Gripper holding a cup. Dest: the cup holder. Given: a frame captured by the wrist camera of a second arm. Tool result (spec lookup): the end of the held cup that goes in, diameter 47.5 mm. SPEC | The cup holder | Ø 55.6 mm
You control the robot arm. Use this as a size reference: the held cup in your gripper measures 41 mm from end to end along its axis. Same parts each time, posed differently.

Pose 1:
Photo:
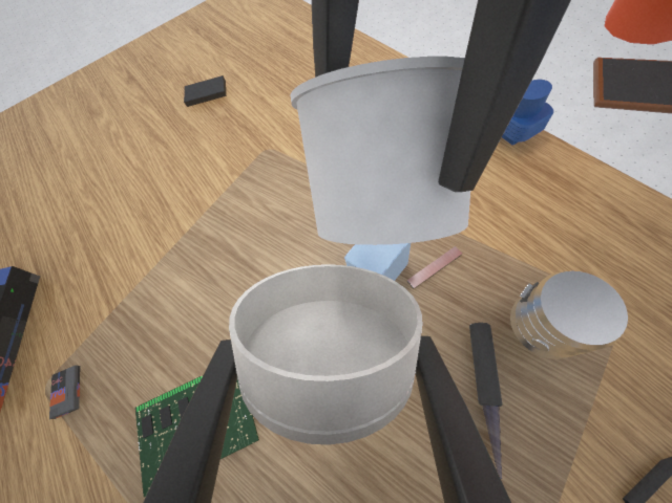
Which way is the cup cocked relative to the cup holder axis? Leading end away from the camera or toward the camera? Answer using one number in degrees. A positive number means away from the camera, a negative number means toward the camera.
-8

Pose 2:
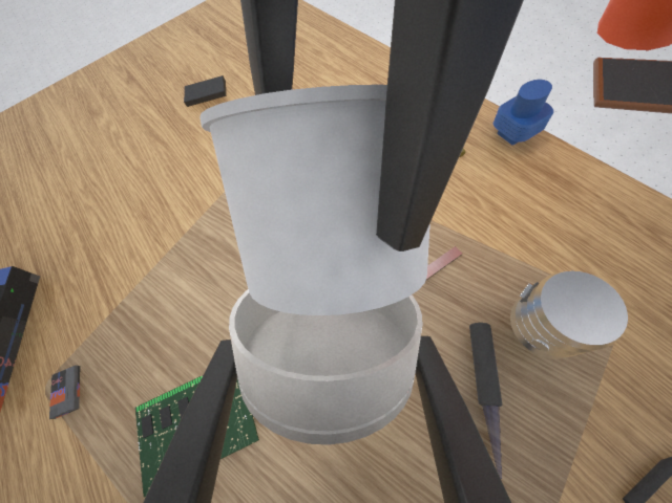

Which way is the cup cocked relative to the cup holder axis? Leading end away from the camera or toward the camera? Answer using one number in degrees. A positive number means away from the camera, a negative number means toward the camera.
-8

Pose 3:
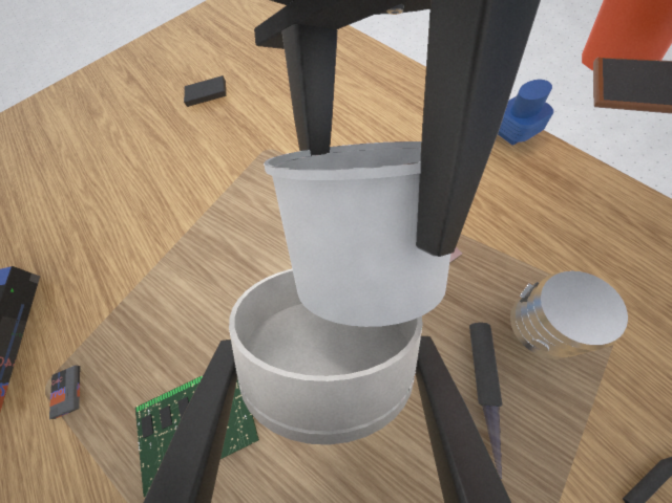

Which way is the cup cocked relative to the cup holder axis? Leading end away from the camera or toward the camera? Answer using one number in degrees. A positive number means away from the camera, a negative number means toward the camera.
0

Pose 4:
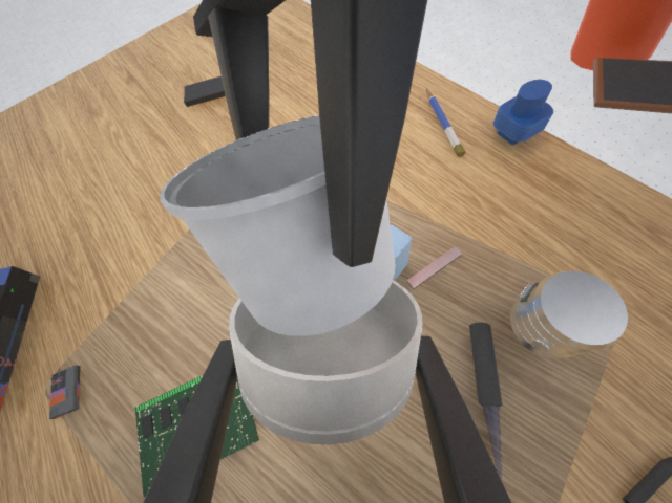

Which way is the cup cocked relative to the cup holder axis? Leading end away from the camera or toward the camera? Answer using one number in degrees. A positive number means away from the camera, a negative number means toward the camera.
+11

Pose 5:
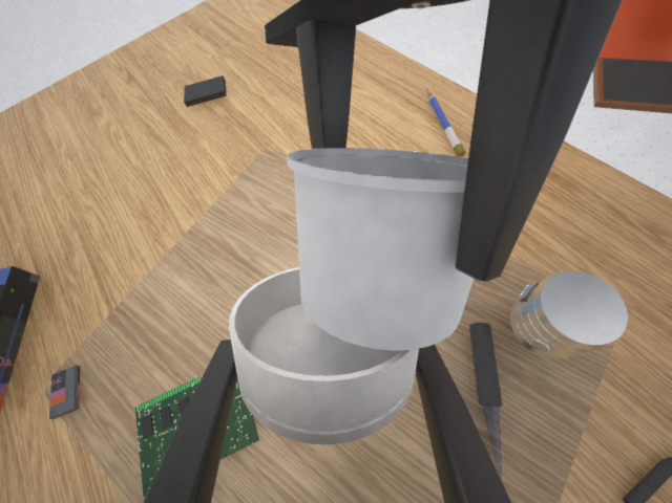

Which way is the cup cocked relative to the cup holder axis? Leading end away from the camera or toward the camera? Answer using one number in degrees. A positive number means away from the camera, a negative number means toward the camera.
-1

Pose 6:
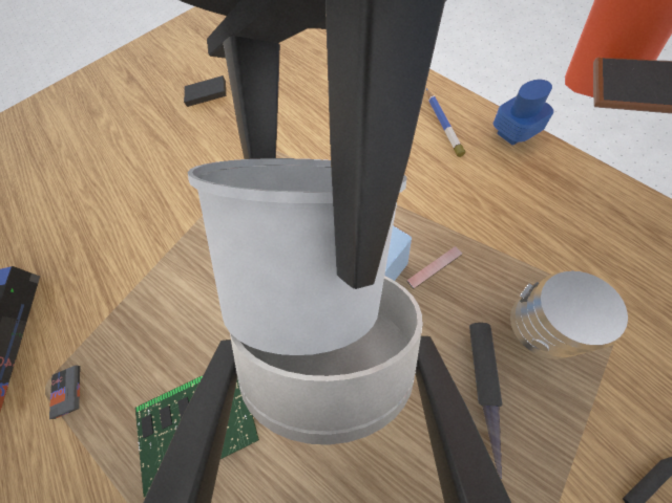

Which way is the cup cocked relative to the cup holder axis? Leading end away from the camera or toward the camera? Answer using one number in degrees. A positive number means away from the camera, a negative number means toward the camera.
-2

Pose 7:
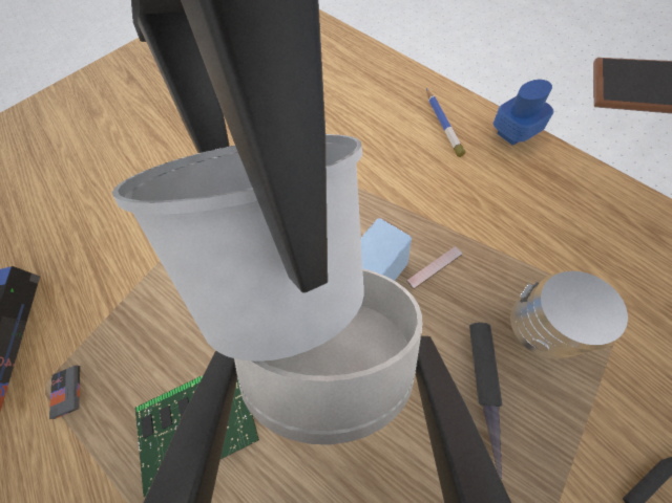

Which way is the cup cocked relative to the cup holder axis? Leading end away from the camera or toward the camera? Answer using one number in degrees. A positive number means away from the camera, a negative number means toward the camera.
+4

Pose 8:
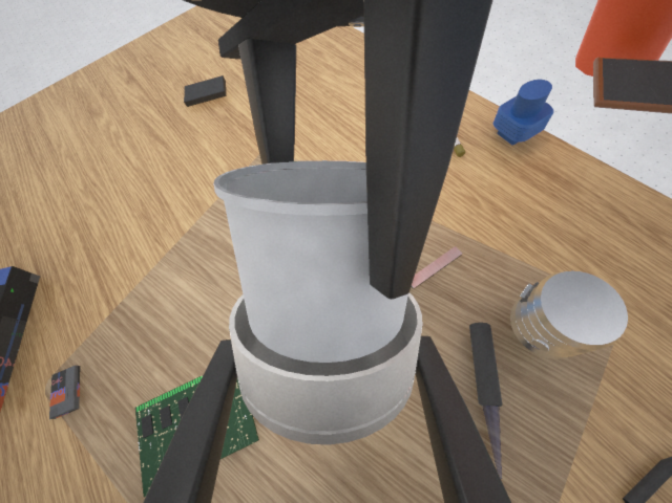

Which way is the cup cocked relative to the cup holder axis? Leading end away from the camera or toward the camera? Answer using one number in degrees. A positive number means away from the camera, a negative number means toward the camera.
0
